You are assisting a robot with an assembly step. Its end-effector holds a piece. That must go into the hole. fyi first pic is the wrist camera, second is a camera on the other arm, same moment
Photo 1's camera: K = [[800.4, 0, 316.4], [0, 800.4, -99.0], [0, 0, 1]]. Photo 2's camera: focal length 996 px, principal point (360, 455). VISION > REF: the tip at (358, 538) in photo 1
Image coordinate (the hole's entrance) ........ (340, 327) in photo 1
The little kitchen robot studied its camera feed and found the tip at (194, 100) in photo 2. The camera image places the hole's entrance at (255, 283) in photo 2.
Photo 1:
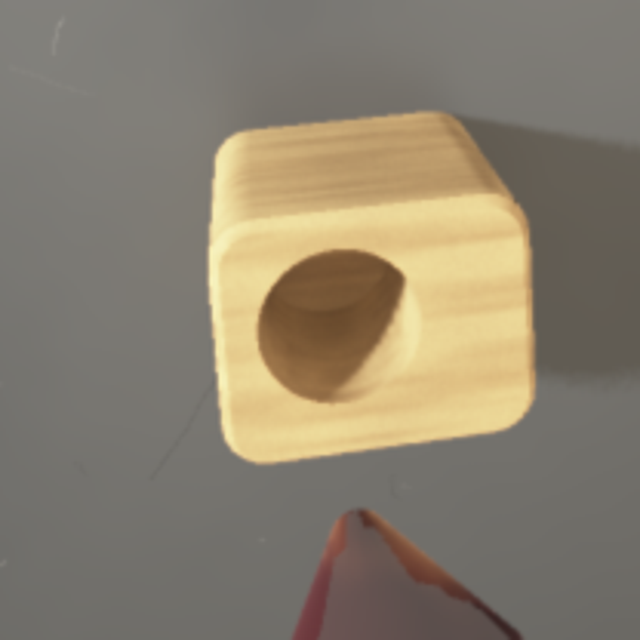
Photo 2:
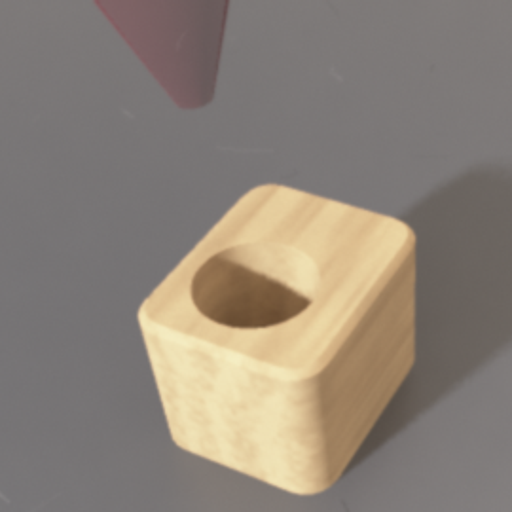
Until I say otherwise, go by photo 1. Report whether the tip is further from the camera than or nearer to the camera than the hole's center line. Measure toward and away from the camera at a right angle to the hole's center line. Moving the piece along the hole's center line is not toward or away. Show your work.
Photo 1: tip at (358, 538), hole at (340, 327)
Photo 2: tip at (194, 100), hole at (255, 283)
Let g be the gap along the axis, d the offset away from photo 1's camera, and s the offset to the right in photo 1
s ≈ -2.5 mm
In photo 1 it looks 20.7 mm out along the axis: 0.58 g + 0.82 d + 0.01 s = 20.7
In photo 2 it looks 33.1 mm out along the axis: 0.76 g - 0.34 d + 0.56 s = 33.1
Solving: g = 43.1 mm, d = -5.2 mm
Final answer: nearer

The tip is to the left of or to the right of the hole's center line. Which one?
left

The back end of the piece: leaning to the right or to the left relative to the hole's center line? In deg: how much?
right, 3 degrees

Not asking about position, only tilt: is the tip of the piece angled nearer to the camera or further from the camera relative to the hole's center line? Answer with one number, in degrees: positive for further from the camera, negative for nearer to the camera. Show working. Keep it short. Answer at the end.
If it were straight, the piece would be seen about 46° from end-on
It's seen about 38° from end-on
Its back end leans 46 - 38 = 8° nearer to the camera, so its tip points further from the camera
Final answer: +8
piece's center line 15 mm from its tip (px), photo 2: (172, 15)
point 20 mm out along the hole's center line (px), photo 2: (243, 205)
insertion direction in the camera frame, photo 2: [0.04, 0.63, 0.78]
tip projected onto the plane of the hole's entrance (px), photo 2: (228, 285)
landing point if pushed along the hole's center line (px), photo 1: (320, 302)
